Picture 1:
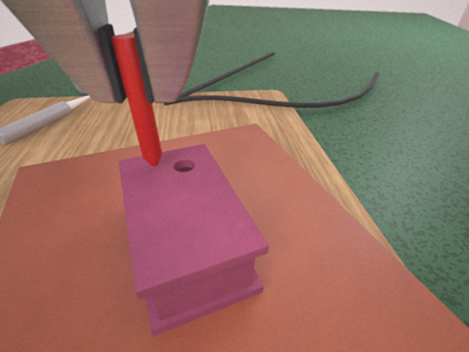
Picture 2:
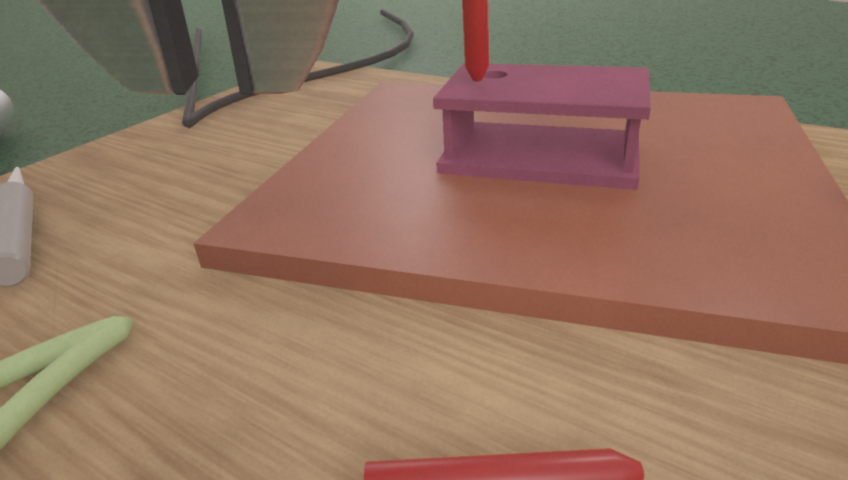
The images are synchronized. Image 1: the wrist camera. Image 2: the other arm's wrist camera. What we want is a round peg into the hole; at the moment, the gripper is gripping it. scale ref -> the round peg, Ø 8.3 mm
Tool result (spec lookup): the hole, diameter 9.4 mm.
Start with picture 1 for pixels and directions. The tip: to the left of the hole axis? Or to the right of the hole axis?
left

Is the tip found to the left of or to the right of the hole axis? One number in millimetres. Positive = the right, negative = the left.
-12
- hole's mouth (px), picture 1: (184, 165)
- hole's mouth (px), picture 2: (494, 74)

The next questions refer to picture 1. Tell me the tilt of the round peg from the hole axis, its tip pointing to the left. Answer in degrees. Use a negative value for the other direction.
-1
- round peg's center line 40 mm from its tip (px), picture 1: (132, 68)
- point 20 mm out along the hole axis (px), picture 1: (179, 124)
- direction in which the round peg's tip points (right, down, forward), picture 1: [0.01, 0.80, 0.59]
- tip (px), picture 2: (477, 80)
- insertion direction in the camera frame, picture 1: [-0.01, 0.80, 0.60]
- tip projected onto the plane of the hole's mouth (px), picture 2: (477, 84)
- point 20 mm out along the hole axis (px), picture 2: (494, 15)
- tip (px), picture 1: (154, 164)
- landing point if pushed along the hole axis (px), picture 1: (155, 167)

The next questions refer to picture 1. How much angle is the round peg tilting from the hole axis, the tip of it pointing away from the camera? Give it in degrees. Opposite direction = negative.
-1
